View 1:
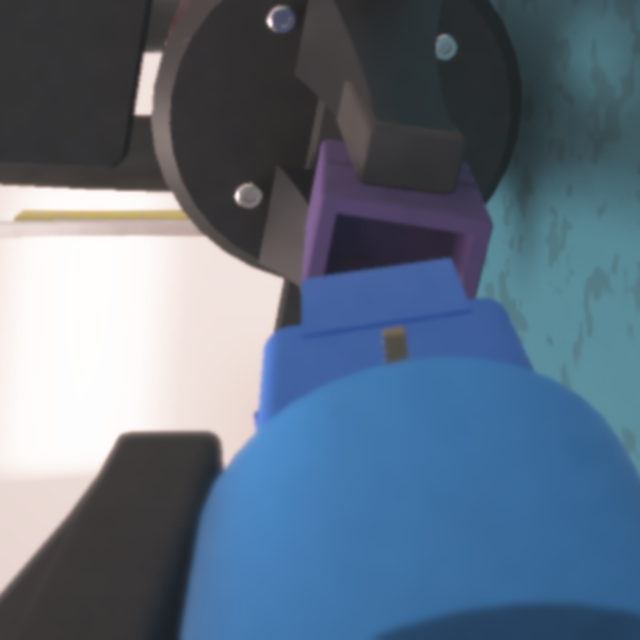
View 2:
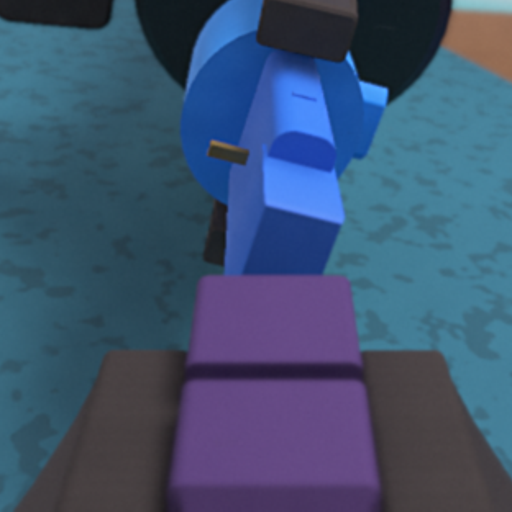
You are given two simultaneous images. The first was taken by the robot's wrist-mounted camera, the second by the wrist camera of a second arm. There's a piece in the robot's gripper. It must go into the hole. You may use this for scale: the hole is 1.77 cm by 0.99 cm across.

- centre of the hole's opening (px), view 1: [397, 259]
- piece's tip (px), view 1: [380, 304]
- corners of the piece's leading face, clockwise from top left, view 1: [305, 279], [446, 258], [453, 328], [314, 349]
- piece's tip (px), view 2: [282, 274]
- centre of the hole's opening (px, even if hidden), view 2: [274, 365]
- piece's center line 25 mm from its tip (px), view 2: [274, 164]
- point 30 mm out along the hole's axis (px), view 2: [274, 197]
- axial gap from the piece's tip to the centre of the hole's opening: 0.0107 m
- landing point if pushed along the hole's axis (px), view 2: [283, 345]
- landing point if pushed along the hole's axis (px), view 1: [376, 263]
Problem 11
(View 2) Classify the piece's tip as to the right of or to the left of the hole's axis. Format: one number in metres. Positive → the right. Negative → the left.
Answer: 0.0009
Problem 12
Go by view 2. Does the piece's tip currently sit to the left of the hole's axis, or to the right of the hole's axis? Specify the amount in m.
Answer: 0.0009 m right
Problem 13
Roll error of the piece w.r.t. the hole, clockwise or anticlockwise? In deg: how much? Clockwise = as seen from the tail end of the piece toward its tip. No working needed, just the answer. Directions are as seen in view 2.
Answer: 17.1° anticlockwise
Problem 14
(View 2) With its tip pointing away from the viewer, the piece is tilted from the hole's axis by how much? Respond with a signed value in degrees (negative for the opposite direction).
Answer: -1.6
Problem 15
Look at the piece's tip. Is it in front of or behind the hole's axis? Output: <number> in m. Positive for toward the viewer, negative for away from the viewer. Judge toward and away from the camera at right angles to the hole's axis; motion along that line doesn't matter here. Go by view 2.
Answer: 0.0025
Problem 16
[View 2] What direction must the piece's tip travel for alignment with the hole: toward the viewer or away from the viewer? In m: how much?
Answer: 0.0025 m away
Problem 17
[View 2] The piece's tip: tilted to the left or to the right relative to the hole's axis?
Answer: right
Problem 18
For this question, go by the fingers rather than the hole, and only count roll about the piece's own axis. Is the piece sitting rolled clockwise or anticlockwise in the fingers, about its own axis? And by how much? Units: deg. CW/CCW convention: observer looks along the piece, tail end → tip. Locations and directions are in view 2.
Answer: 4.5° anticlockwise
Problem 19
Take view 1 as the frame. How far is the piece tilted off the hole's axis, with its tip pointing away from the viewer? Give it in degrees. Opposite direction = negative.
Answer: 1.2
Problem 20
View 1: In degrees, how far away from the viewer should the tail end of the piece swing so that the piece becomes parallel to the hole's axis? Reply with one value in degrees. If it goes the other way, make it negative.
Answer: 1.2
